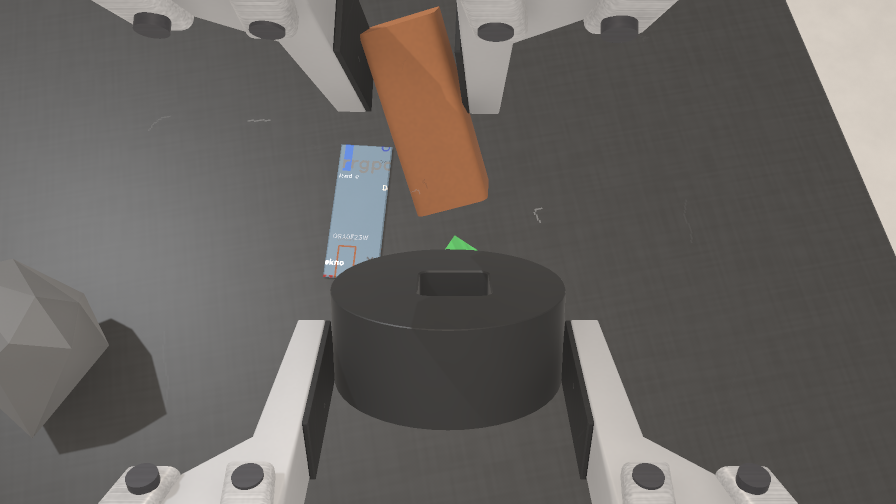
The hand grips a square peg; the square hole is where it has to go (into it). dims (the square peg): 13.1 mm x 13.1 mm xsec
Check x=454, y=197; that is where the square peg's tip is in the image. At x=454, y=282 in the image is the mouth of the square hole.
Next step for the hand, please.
Swing the square peg's back end 16° right and 4° to the far side, pivoting on its tip. Turn it 5° counterclockwise, as seen from its back end. Shift the square peg 2.3 mm to the far side. Then push it straight in.
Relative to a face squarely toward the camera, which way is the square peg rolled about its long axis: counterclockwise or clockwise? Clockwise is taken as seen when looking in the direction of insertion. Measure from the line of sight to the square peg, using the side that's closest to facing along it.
clockwise
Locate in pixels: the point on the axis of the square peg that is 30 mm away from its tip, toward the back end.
x=404, y=35
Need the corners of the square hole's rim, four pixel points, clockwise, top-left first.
x=419, y=271, x=487, y=271, x=491, y=295, x=417, y=295
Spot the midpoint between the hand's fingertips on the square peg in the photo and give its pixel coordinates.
x=419, y=77
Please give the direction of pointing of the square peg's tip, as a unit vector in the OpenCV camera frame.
[0.28, 0.89, 0.35]
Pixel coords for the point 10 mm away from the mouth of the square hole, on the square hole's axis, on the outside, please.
x=454, y=233
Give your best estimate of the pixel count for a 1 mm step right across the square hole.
5.1
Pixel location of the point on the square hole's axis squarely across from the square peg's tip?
x=454, y=194
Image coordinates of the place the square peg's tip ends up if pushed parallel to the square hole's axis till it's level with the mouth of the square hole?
x=453, y=286
